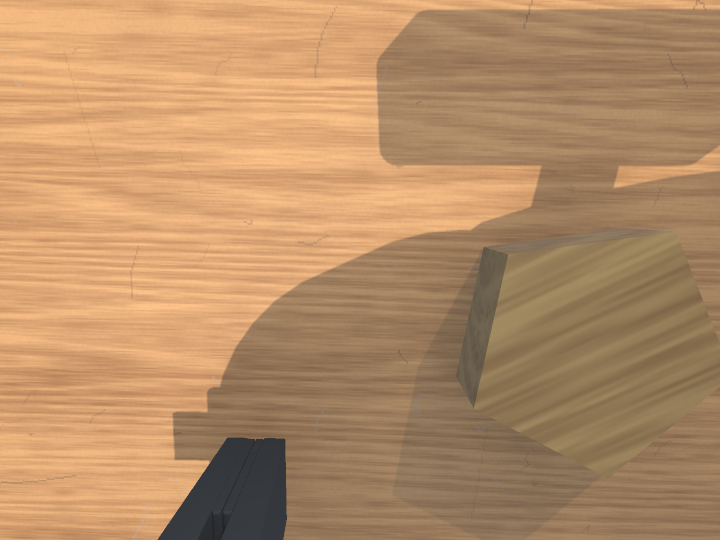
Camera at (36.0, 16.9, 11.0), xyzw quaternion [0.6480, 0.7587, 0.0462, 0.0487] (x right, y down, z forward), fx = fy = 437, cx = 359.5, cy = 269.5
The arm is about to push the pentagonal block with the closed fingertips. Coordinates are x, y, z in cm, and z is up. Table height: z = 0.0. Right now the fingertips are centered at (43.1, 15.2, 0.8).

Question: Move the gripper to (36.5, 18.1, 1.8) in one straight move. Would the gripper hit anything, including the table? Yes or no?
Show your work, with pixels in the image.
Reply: Path of the gripper's tip: (257, 479) to (416, 242)
Height above the table: 0.8 cm to 1.8 cm
Nothing is in the way.
Answer: No

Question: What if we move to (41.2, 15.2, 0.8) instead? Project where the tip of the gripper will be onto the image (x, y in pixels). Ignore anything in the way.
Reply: (266, 409)

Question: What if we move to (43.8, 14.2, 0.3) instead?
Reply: (218, 486)
